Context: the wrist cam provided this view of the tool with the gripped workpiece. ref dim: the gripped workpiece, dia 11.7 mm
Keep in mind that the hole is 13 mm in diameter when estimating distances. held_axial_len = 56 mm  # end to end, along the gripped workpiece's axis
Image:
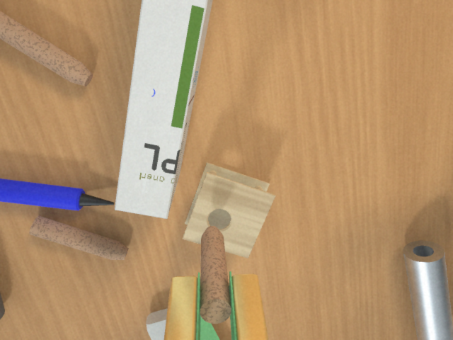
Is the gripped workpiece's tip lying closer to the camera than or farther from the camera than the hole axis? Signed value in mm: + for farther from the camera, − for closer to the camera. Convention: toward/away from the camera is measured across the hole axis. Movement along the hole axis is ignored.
2.4
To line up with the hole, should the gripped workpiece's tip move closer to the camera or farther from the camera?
Closer
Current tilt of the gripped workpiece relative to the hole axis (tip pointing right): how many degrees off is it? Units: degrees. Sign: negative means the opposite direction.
-1
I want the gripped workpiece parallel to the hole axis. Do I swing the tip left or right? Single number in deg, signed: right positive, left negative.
1
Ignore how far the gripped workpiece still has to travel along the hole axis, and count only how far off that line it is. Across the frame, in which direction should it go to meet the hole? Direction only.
right
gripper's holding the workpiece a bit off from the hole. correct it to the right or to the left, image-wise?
to the right
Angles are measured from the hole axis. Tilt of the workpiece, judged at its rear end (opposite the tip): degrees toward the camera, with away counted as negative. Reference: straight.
-3°
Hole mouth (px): [219, 220]
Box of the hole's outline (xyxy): [208, 209, 231, 230]
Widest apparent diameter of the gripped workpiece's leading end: 14 px
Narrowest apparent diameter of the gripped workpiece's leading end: 12 px
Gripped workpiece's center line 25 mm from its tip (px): [213, 260]
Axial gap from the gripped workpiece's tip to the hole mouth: 8.4 mm
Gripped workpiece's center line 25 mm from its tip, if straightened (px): [212, 258]
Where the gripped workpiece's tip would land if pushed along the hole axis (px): [211, 224]
